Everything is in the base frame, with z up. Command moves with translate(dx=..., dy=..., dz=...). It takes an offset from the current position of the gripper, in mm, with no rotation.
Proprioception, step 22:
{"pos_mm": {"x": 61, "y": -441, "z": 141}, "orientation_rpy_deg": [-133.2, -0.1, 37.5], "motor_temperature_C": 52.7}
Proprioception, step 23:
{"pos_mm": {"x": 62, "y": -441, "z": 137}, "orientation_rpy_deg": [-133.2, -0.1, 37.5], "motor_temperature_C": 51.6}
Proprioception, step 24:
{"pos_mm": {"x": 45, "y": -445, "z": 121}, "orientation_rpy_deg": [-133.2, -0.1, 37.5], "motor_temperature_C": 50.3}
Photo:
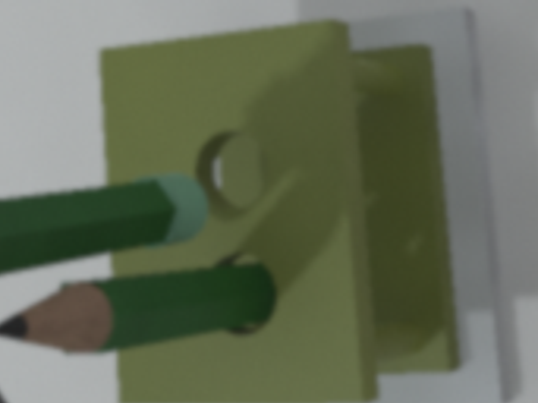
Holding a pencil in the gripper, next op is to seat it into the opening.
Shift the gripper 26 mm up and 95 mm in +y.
translate(dx=0, dy=95, dz=26)
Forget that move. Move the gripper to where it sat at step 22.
translate(dx=16, dy=4, dz=20)
